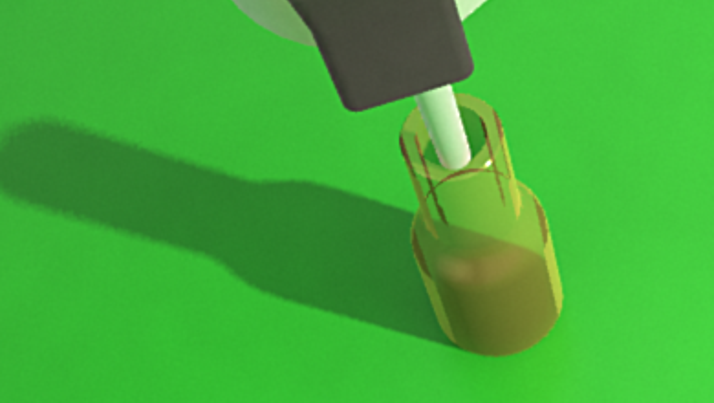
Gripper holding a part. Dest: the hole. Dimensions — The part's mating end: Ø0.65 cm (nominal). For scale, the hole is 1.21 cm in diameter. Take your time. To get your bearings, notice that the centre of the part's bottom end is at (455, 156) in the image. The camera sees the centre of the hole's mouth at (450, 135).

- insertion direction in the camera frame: [0.01, 0.39, 0.92]
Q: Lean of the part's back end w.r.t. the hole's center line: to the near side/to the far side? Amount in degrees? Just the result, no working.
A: far side, 2 degrees
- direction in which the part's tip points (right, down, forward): [0.04, 0.40, 0.91]
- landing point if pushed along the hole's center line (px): (456, 159)
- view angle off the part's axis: 35 degrees
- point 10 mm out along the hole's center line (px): (440, 101)
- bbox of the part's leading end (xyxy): [439, 143, 470, 169]
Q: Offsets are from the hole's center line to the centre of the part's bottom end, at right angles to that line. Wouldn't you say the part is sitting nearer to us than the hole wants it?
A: Yes
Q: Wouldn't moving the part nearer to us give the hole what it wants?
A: No
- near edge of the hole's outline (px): (459, 164)
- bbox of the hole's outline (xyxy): [415, 105, 486, 166]
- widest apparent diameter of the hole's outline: 72 px
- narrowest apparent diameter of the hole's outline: 60 px
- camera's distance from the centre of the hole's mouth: 29.9 cm
